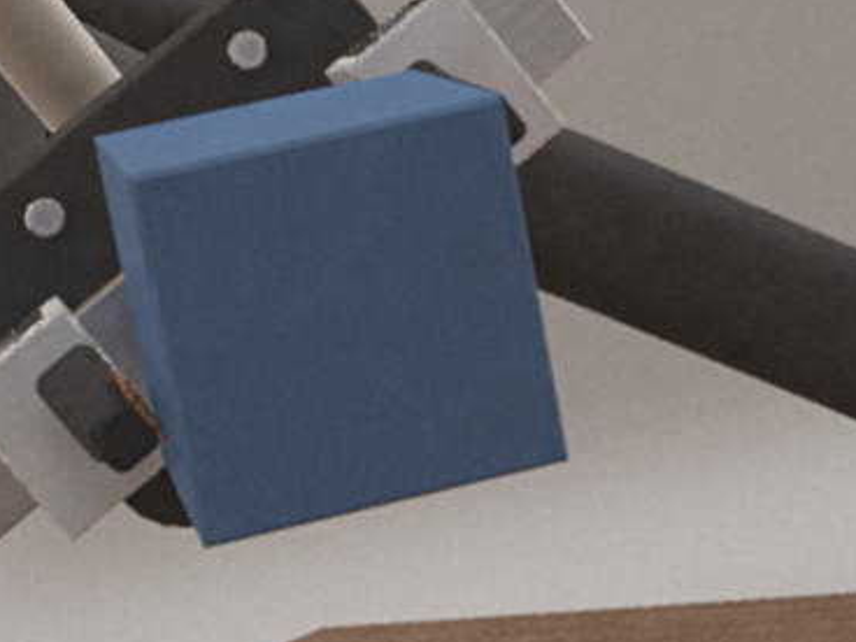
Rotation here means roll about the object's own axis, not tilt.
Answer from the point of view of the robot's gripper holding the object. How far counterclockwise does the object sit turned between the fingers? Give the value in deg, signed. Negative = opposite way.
+27
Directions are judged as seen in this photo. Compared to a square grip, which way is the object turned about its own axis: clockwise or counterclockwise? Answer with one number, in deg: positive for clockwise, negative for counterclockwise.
+27
